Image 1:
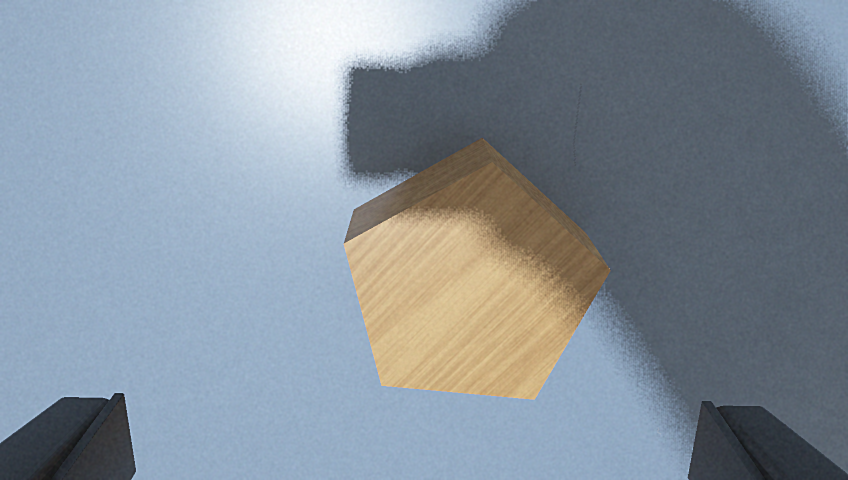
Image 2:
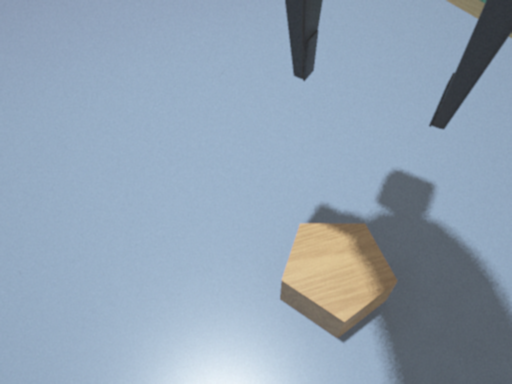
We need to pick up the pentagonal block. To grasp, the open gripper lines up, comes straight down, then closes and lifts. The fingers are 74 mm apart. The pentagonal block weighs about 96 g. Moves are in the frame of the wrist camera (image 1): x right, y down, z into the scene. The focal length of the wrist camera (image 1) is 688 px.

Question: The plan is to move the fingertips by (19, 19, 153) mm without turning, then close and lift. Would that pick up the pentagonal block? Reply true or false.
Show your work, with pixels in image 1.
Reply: Open fingertips: (370, 364) and (579, 367)
Their height above the table: 21 mm
Way in: clear.
The fingers overlap it by 14 mm from their tips.
Width at the pads: 55 mm
Once gripped, the pads press on it about 20° from head-on.
Weight: about 96 g
Center of mass: (468, 275), 34 mm horizontally from the middle of where it's gripped
The pads can hold that.
Answer: true
